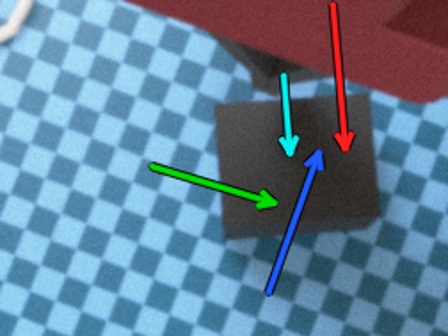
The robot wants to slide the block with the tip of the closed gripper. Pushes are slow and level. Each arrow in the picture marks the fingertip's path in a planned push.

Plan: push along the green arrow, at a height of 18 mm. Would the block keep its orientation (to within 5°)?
No.
